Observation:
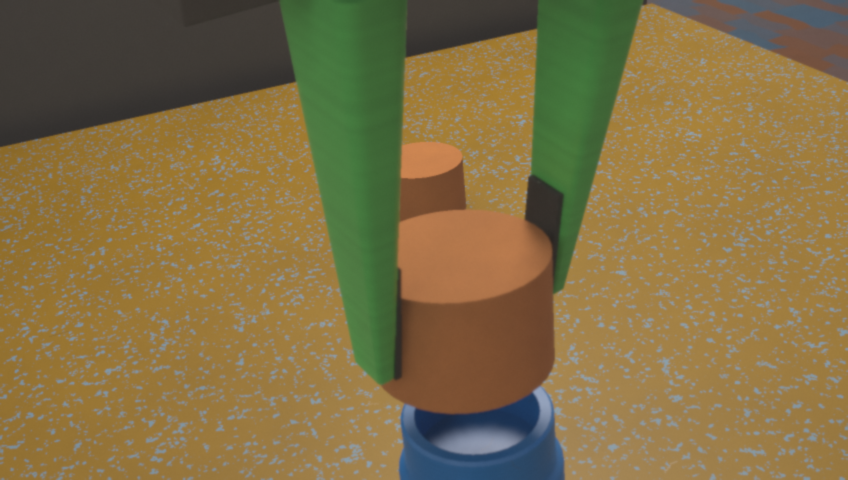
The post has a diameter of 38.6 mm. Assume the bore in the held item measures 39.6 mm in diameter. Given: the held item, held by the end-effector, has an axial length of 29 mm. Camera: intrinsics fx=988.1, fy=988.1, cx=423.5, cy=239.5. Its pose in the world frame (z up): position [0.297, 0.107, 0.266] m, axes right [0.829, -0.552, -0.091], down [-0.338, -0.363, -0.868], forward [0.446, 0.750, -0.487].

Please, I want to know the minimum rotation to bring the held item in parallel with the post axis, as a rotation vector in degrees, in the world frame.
[1, -1, 0]
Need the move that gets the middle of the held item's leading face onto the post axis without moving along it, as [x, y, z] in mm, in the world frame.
[2.8, 0.6, 0.0]
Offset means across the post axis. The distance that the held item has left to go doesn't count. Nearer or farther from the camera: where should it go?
farther
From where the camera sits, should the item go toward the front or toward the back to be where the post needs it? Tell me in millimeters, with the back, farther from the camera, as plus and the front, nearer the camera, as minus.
+2.0 mm
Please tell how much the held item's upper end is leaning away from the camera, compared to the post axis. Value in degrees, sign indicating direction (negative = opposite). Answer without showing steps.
1.5
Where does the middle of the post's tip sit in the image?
(476, 411)
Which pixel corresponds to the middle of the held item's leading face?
(463, 357)
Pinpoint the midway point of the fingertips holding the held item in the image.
(463, 326)
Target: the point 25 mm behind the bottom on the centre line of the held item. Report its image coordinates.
(456, 267)
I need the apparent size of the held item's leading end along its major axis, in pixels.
181 px
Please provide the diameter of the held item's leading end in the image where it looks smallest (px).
104 px
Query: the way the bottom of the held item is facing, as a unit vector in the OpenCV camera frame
[0.09, 0.88, 0.47]
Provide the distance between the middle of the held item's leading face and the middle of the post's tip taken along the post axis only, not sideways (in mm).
18.2 mm
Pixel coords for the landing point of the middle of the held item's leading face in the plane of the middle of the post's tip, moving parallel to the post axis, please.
(468, 417)
